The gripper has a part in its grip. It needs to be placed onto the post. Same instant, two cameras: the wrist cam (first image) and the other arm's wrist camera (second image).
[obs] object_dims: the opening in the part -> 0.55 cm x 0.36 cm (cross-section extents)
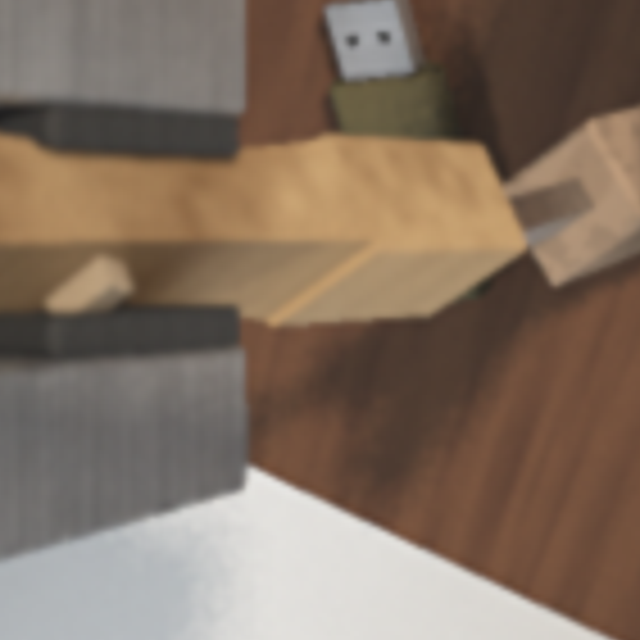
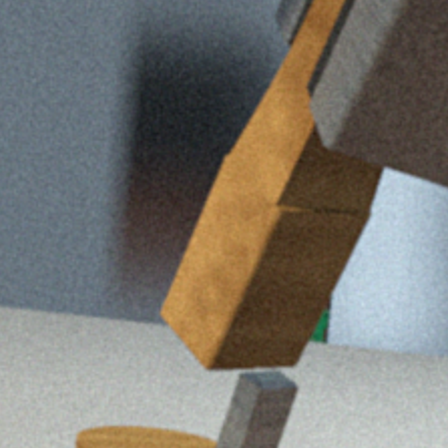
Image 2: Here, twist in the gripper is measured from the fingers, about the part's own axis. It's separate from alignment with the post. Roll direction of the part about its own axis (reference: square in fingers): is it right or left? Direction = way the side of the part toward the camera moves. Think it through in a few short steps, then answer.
Across its leading end, its midline runs from (203, 313) to (253, 371)
Square in the fingers, that would run from (223, 316) to (231, 368)
So it's rolled about 29° right
So: Right
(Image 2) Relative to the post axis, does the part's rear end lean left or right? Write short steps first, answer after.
Leading end at (227, 341)
20 mm back along its center line: (314, 152)
If it were straight, that would be at (293, 135)
The difference has a component of 25.4 px right
At about 11.69 px/mm, that's 25.4 / 11.69 = 2.2 mm
Its rear end leans asin(2.2 / 20) = 6° that way, so its leading end points left
So: Right
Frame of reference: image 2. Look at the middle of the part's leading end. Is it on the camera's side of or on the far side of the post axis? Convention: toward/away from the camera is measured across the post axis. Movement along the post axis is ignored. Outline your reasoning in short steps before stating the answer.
Image 2: leading end at (227, 341), post at (270, 376)
Image 1: leading end at (454, 230), post at (420, 255)
Let g be the gap along the axis, d the offset away from image 2's camera, and s the offset to the right in image 2
s ≈ -4.9 mm
In image 2 it looks 1.8 mm out along the axis: 0.94 g + 0.35 d + 0.01 s = 1.8
In image 1 it looks -0.9 mm across the axis (down is positive): 0.86 d - 0.51 s = -0.9
Solving: g = 3.4 mm, d = -4.0 mm
So: Camera's side
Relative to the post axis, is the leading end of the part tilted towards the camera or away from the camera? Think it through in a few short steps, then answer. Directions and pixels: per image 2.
If it were straight, the part would be seen about 70° from end-on
It's seen about 62° from end-on
Its rear end leans 70 - 62 = 8° towards the camera, so its leading end points away from the camera
So: Away
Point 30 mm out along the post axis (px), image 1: (149, 345)
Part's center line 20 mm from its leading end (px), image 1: (264, 231)
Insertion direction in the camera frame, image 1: [0.49, -0.18, 0.85]
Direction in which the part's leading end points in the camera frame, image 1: [0.55, -0.01, 0.83]
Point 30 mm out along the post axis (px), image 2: (372, 74)
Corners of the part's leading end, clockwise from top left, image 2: (156, 313), (246, 312), (298, 369), (205, 373)
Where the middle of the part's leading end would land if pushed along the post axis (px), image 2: (216, 374)
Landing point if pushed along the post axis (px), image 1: (479, 222)
